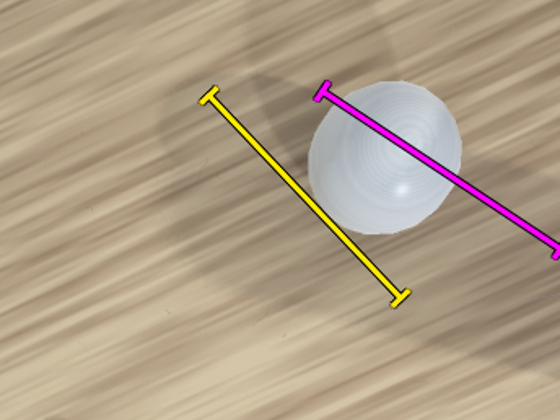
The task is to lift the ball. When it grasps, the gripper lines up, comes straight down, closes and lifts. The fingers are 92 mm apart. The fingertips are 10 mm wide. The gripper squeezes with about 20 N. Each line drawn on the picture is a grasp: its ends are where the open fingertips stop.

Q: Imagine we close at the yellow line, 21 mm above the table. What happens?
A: A finger catches its edge, and pushes it aside.
